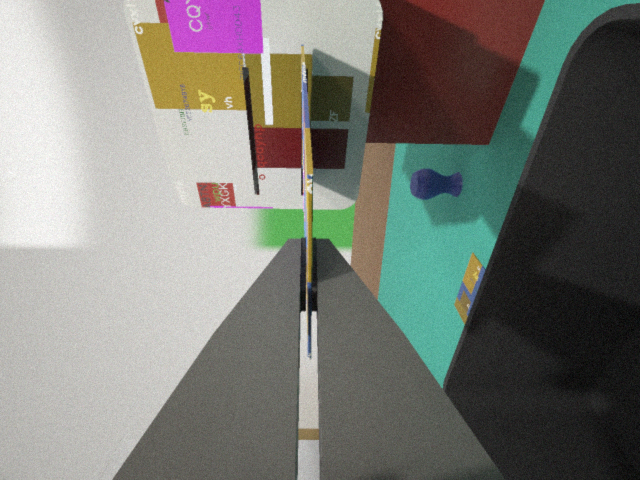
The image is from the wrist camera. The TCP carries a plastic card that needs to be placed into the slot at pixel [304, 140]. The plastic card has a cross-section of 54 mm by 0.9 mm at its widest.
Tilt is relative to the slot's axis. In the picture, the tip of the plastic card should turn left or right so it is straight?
right

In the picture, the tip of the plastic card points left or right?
left

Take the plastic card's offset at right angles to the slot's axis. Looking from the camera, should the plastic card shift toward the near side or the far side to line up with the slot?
Far side
